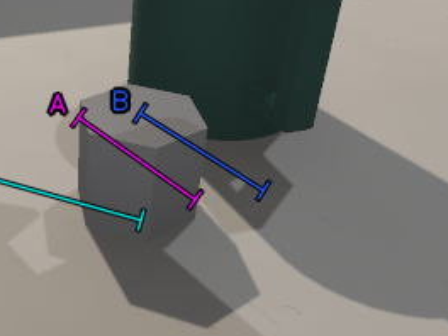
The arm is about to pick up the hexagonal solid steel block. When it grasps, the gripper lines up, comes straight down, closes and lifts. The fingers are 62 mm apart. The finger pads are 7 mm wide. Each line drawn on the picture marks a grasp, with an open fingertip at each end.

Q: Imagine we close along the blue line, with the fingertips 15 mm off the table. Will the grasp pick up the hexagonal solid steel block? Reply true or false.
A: false
